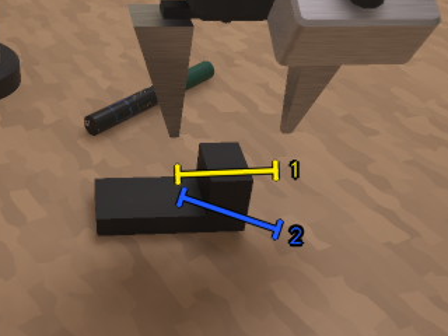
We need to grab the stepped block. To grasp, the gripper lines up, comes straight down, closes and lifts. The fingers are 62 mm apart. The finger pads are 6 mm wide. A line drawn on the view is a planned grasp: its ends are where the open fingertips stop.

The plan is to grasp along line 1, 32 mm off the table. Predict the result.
It's held firmly, and lifts cleanly.
